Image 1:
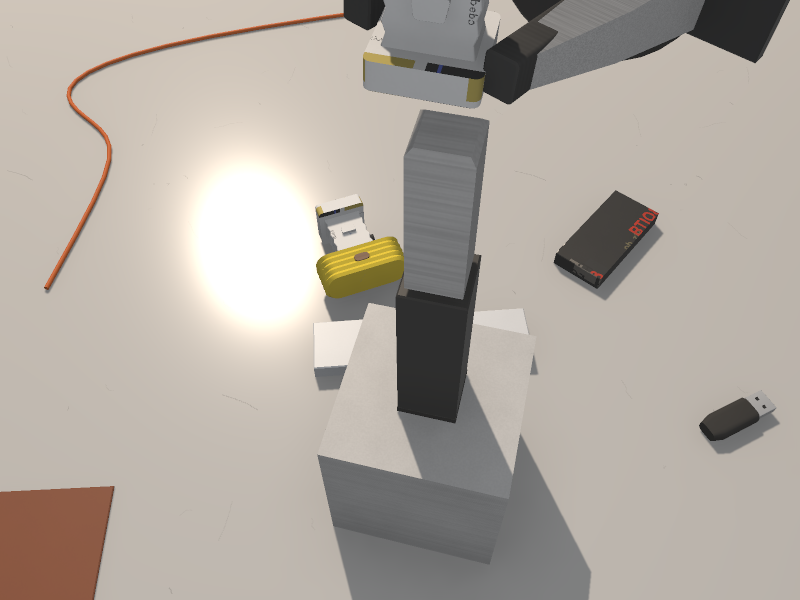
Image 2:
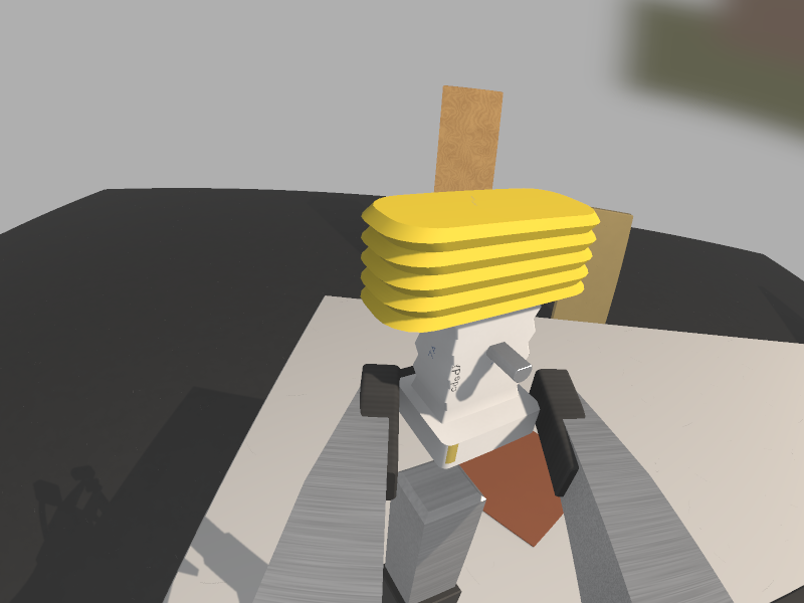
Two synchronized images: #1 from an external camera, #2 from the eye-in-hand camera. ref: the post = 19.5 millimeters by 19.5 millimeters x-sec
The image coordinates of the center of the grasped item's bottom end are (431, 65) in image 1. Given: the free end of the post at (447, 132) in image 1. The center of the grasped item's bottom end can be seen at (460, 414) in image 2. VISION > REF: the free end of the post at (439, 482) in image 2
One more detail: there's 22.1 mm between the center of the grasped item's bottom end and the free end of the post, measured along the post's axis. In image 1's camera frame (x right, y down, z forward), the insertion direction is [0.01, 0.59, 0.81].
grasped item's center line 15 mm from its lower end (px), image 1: (436, 8)
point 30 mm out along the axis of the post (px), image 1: (453, 33)
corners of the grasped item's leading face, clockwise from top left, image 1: (389, 24), (497, 42), (478, 110), (361, 90)
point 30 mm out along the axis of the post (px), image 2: (455, 401)
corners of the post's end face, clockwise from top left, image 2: (402, 471), (449, 456), (478, 492), (428, 512)
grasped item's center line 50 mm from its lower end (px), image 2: (492, 223)
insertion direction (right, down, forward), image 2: [-0.07, 0.89, 0.45]
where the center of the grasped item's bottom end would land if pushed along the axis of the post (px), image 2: (449, 471)
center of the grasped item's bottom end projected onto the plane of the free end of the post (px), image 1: (429, 136)

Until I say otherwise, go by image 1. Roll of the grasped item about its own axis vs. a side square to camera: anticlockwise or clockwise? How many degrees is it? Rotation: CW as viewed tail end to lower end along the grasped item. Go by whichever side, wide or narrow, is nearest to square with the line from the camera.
clockwise, 9°

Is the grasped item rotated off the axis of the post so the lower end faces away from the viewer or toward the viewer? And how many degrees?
toward, 1°

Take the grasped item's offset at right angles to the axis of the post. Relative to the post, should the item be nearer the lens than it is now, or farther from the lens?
Farther

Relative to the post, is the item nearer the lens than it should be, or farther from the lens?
Nearer

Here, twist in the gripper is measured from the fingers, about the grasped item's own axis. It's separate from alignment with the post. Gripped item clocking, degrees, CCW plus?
+27°

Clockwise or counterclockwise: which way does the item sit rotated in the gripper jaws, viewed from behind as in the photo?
Counterclockwise

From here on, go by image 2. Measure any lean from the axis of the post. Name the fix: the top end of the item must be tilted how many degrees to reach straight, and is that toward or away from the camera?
3 degrees away from the camera

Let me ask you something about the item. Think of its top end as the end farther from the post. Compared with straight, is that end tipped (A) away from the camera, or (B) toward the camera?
B

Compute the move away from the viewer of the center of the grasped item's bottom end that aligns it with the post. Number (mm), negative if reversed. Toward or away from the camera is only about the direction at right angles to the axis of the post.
-5

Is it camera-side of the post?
No.
